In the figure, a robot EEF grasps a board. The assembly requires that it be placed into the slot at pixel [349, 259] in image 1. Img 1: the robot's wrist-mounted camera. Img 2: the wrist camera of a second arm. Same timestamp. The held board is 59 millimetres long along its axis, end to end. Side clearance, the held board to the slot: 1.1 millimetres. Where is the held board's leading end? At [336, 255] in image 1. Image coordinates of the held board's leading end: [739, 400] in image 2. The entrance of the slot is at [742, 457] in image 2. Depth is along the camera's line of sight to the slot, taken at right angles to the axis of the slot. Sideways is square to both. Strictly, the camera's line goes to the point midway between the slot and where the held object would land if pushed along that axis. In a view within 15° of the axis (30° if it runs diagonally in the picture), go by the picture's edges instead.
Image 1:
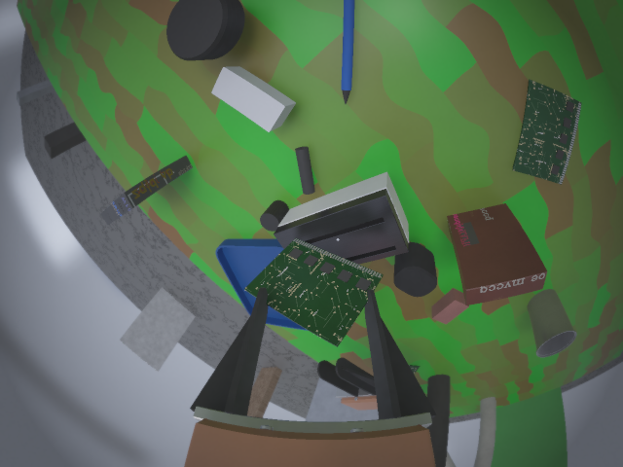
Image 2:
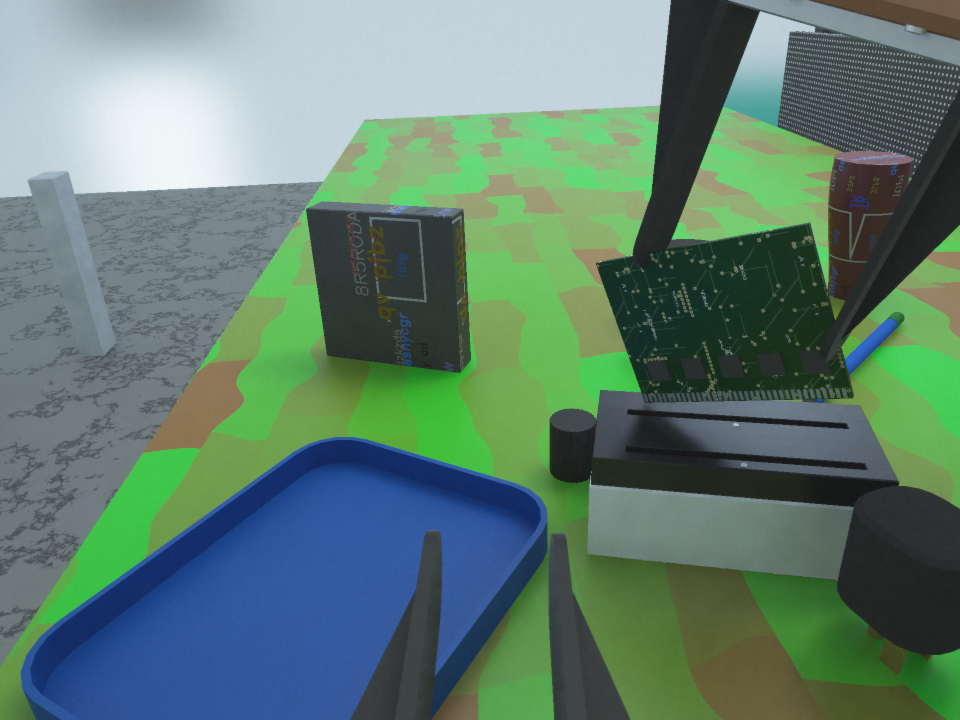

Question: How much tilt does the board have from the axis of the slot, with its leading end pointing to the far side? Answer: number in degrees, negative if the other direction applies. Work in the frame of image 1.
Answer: -11
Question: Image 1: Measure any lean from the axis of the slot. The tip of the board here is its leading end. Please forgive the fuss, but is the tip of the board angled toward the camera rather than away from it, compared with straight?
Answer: Yes
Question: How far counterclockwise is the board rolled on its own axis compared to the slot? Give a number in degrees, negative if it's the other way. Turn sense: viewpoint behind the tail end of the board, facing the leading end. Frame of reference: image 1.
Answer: -27
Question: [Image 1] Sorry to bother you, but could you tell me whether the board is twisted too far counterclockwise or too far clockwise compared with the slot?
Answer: Clockwise
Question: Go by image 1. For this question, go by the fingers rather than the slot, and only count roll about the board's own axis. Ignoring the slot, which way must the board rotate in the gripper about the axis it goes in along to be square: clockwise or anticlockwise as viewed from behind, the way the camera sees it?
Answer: clockwise
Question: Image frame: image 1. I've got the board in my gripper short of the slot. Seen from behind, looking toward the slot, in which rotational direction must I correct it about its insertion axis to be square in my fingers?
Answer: Clockwise
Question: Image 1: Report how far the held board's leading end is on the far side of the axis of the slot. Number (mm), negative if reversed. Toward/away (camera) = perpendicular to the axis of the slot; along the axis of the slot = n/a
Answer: -12.2
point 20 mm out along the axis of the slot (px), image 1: [344, 277]
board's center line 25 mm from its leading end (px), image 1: [316, 279]
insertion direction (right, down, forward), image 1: [0.29, -0.57, 0.77]
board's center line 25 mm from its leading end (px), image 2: [719, 336]
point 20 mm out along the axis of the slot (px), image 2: [749, 405]
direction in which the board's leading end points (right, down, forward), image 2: [0.37, 0.88, 0.30]
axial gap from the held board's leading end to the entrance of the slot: 13.2 mm
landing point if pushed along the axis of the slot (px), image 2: [735, 432]
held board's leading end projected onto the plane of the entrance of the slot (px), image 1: [339, 244]
